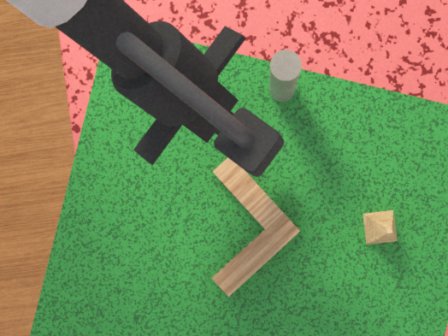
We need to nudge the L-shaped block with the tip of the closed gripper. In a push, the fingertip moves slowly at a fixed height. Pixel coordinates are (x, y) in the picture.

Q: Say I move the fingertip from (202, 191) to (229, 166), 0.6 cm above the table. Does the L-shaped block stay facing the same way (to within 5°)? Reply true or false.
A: false
